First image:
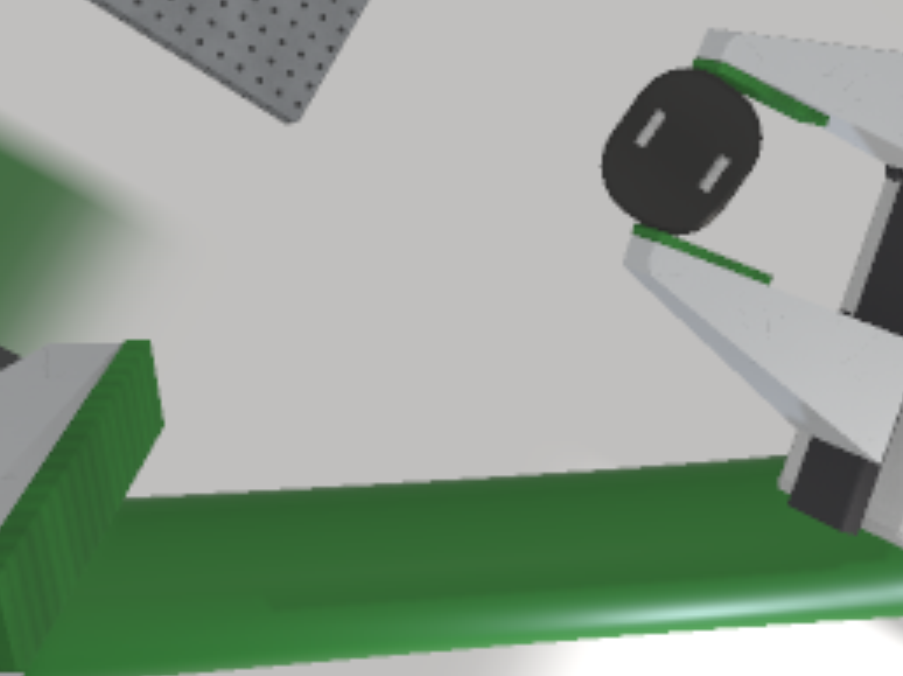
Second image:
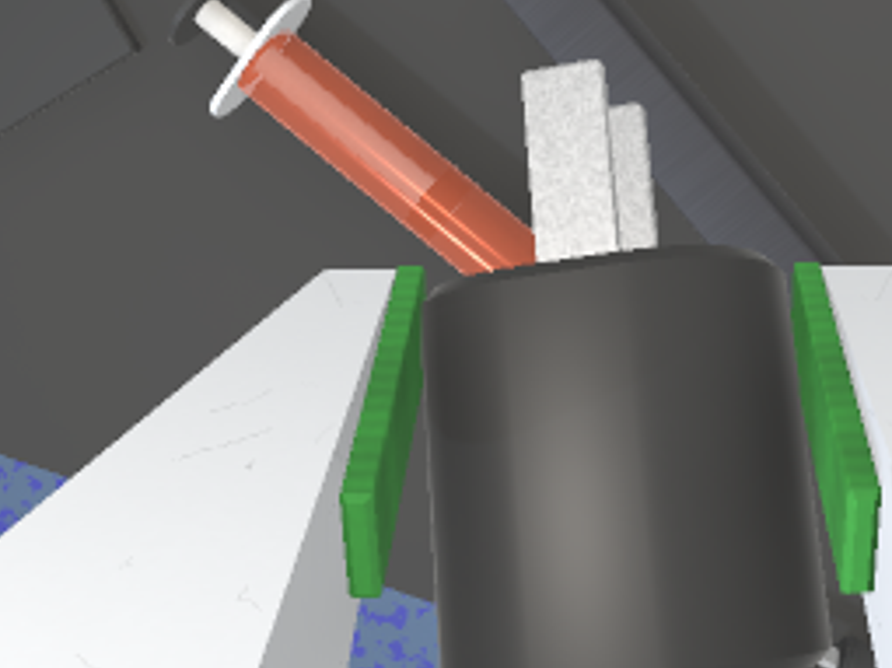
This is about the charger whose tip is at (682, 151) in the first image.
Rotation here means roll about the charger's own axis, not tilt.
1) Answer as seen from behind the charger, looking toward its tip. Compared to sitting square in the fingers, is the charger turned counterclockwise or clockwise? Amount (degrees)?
Counterclockwise, 15.5 deg
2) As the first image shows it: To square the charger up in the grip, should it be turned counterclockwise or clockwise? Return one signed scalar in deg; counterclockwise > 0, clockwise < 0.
15.5
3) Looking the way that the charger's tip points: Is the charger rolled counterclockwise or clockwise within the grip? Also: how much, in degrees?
Counterclockwise, 15.5 deg
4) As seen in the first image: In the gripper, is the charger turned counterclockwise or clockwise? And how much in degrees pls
Clockwise, 15.5 deg
